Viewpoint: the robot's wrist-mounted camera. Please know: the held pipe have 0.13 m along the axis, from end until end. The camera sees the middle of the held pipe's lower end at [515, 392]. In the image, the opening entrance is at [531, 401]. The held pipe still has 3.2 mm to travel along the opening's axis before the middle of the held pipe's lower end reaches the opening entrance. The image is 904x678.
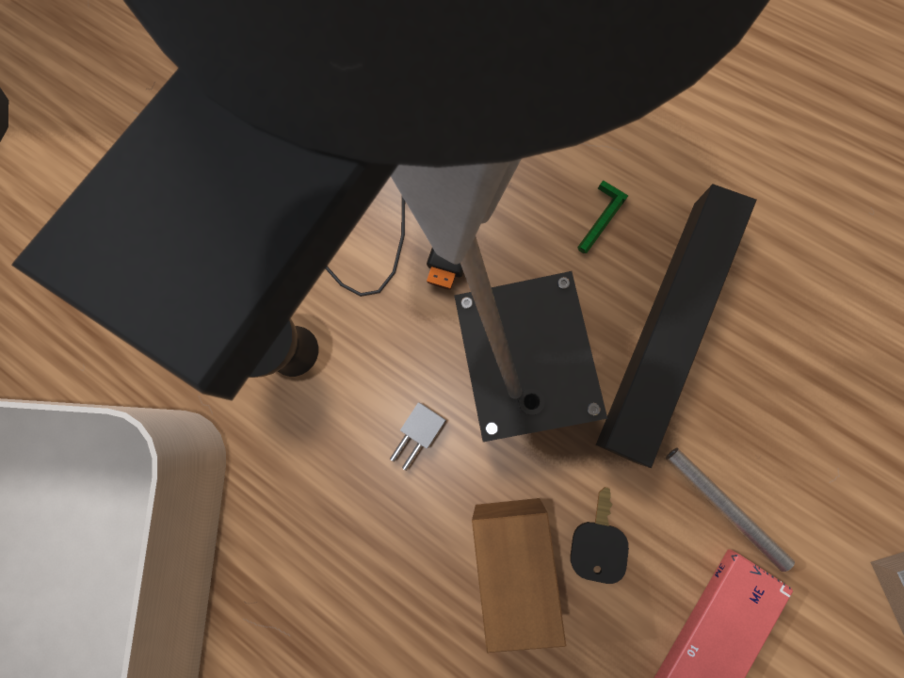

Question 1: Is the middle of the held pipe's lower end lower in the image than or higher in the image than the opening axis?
Higher
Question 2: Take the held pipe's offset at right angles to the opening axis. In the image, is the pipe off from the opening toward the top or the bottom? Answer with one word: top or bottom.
top
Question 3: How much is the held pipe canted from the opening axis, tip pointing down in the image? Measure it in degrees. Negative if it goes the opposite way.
19
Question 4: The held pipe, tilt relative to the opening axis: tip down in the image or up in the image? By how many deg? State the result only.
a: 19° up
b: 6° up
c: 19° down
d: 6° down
c
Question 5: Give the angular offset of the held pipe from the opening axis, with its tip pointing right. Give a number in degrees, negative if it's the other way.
9
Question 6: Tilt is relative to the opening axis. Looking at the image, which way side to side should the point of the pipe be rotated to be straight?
Left
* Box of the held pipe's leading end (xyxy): [508, 385, 522, 398]
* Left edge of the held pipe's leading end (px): [508, 392]
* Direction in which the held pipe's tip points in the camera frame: [0.24, 0.46, 0.85]
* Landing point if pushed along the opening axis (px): [515, 392]
